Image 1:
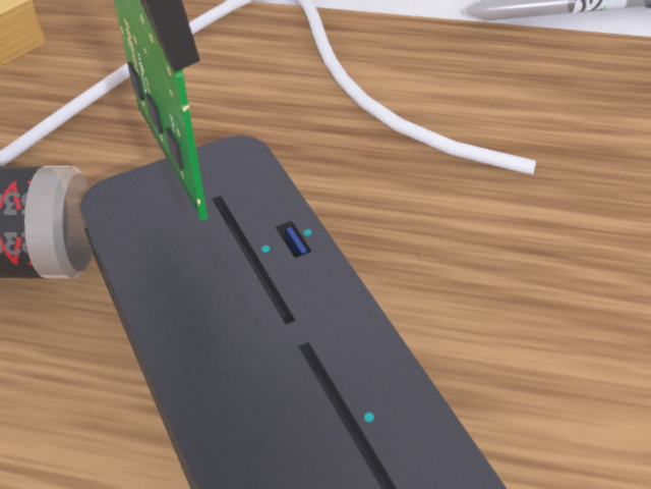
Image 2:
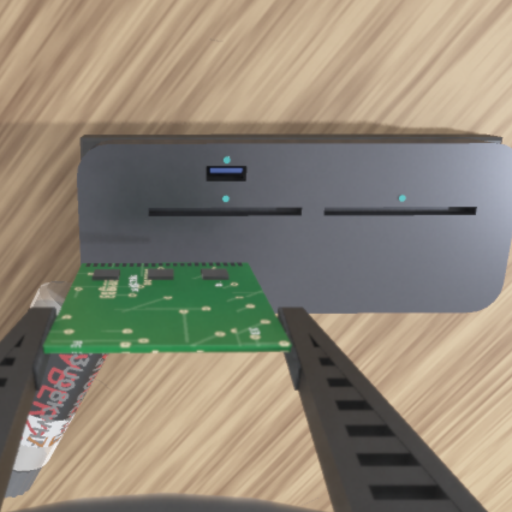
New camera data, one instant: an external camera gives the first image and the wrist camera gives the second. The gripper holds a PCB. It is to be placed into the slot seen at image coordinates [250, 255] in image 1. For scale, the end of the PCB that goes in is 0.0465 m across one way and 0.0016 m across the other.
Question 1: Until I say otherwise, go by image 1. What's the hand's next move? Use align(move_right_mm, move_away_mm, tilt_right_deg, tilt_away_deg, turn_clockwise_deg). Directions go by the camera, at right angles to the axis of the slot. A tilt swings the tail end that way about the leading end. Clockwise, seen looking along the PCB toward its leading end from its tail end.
align(14.8, -15.9, -1, 0, 0)
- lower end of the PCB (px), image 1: (170, 159)
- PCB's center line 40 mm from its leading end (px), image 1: (140, 12)
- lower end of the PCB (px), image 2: (165, 265)
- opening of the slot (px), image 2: (225, 211)
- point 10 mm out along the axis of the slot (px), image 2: (228, 218)
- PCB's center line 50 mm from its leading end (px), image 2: (167, 330)
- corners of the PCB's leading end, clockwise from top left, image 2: (83, 263), (246, 262), (246, 267), (83, 268)
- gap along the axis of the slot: 21.9 mm
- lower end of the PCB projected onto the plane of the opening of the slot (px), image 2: (164, 245)
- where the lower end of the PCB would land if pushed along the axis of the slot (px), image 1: (185, 222)
